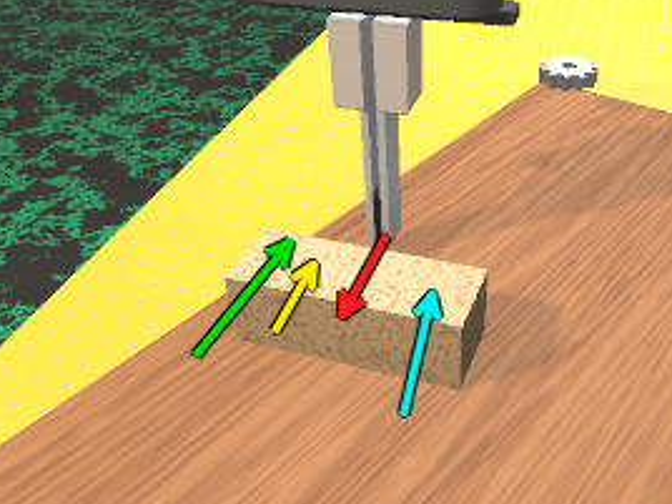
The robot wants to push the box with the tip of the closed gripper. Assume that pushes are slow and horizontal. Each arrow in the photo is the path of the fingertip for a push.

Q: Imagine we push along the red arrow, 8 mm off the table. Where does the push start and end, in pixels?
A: From [385, 237] to [342, 315]

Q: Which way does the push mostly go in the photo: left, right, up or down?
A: down

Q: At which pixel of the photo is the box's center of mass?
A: [358, 305]

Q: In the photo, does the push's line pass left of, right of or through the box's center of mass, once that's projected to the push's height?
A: Left of it

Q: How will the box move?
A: It slides, and turns counterclockwise by about 20° (seen from above).
